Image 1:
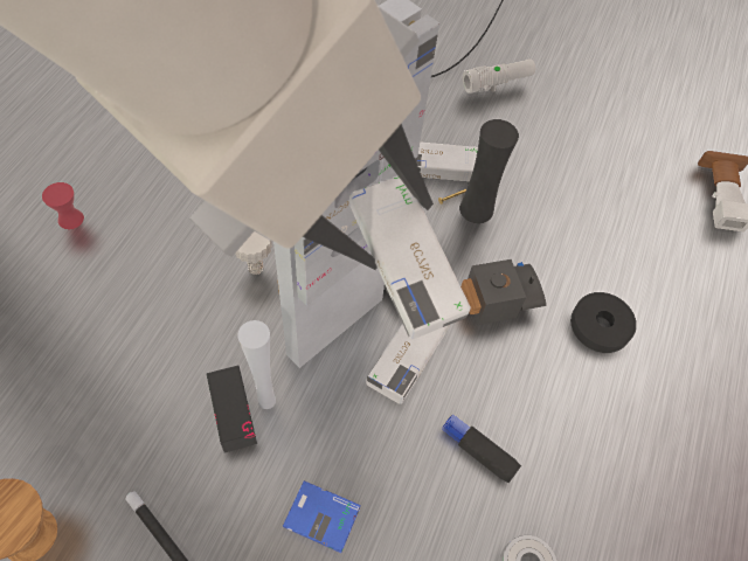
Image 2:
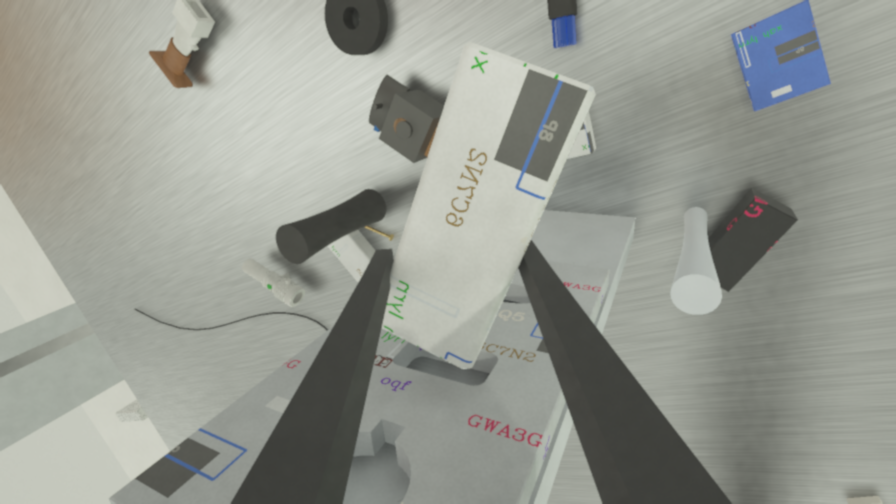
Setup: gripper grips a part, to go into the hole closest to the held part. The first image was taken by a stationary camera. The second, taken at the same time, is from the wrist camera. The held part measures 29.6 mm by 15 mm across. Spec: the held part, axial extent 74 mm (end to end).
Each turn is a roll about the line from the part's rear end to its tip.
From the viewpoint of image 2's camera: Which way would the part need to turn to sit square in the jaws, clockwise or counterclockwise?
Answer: Counterclockwise
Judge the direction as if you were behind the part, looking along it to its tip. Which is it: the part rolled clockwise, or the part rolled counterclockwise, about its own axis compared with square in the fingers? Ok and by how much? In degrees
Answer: 19 degrees clockwise
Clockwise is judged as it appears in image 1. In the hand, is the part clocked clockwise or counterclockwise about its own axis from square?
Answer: Clockwise
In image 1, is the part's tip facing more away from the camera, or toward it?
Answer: Away
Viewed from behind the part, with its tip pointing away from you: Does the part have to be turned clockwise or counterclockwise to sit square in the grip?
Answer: Counterclockwise
